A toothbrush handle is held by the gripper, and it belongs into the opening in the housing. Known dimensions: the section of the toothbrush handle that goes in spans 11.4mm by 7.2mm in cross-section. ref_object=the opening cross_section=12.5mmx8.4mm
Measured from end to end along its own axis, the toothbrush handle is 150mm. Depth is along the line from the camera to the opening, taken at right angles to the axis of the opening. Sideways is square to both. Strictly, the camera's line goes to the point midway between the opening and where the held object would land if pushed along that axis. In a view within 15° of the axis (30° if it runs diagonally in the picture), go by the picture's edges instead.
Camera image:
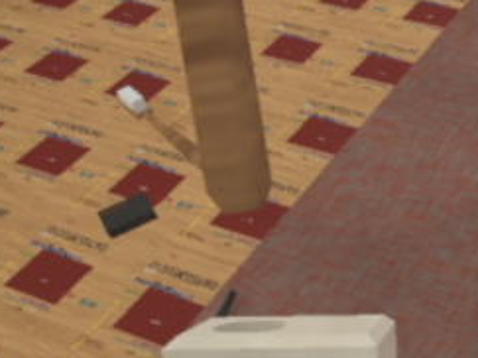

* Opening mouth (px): (250, 326)
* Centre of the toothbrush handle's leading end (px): (243, 211)
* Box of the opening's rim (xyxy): [213, 320, 287, 332]
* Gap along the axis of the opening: 0.0202 m
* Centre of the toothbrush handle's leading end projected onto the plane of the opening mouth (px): (250, 326)
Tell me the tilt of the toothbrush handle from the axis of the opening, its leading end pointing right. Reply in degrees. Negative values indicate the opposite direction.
6
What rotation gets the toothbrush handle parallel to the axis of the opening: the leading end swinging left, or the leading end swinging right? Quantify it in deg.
Left, 6°
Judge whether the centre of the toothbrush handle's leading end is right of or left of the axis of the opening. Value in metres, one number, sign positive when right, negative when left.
-0.0001
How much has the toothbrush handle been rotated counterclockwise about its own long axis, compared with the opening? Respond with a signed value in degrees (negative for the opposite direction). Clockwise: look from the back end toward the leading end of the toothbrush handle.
-10
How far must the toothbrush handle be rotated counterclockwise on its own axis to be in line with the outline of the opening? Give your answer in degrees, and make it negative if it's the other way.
10
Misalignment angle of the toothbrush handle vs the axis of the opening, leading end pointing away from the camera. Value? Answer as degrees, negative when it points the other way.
-3
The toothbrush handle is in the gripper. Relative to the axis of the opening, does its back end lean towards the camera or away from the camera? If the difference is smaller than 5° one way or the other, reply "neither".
neither
